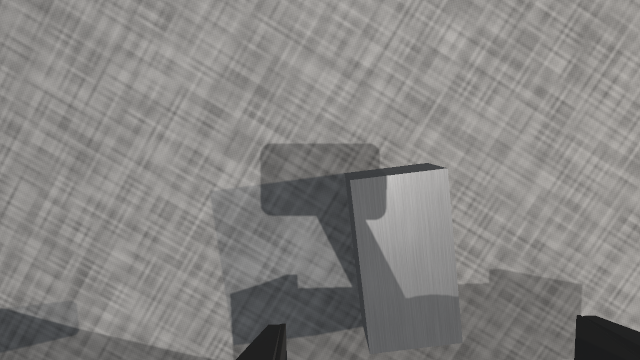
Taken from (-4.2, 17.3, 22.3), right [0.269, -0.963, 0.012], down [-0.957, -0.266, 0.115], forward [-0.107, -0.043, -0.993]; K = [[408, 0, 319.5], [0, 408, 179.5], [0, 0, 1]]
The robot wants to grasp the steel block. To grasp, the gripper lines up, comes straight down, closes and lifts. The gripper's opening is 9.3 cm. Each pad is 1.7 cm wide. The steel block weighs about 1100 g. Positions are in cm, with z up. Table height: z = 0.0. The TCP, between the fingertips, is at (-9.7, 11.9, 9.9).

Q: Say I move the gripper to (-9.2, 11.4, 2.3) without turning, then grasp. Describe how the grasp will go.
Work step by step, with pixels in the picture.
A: Open fingertips: (309, 262) and (492, 257)
Their height above the table: 2.3 cm
Way in: clear.
The fingers overlap it by 1.2 cm from their tips.
Width at the pads: 4.7 cm
Once gripped, the pads press on it about 5° from head-on.
Weight: about 1100 g
Center of mass: (400, 253), 0.2 cm horizontally from the middle of where it's gripped
The pads can hold that.
Answer: It's held firmly, and lifts cleanly.

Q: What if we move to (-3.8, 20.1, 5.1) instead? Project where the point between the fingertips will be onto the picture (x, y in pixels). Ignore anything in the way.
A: (253, 104)
